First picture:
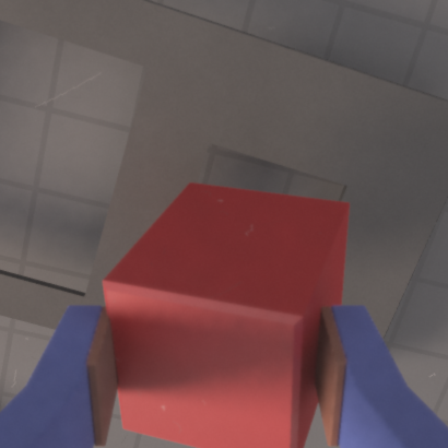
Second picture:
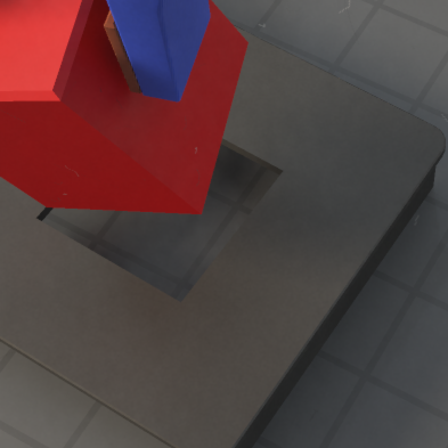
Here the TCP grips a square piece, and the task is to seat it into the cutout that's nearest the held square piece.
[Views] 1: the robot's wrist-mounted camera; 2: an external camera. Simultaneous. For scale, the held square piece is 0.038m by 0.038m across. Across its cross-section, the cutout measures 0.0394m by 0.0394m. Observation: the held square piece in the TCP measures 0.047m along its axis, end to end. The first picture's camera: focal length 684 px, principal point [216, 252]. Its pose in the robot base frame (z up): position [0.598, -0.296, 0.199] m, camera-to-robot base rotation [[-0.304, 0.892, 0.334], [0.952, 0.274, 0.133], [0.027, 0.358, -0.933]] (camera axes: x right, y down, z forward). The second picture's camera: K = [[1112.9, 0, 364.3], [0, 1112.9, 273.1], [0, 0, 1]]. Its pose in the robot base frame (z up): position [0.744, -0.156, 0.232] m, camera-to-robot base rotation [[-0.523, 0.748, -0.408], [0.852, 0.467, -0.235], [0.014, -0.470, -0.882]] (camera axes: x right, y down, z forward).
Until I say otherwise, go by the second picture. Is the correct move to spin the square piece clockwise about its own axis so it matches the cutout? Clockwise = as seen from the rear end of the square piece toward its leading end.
Yes

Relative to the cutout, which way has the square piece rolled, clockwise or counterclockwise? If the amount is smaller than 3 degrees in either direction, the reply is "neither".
Counterclockwise

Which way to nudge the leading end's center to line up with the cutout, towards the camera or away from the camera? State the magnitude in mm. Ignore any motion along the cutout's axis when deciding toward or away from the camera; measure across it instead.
0.3 mm towards
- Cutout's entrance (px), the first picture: [255, 230]
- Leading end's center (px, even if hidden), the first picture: [267, 259]
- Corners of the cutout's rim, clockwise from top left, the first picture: [209, 143], [347, 185], [297, 310], [167, 274]
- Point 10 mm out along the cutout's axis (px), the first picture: [258, 243]
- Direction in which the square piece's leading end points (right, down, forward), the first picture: [0.34, -0.49, 0.80]
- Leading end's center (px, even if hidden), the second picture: [149, 128]
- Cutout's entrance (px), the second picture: [161, 194]
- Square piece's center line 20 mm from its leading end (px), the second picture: [92, 79]
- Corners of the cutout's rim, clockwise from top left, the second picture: [143, 96], [283, 170], [181, 302], [36, 218]
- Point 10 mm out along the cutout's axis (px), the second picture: [154, 169]
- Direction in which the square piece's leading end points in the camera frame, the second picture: [0.38, 0.36, 0.85]
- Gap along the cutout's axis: 24.2 mm
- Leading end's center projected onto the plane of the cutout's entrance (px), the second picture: [166, 191]
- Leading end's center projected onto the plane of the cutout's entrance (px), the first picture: [259, 227]
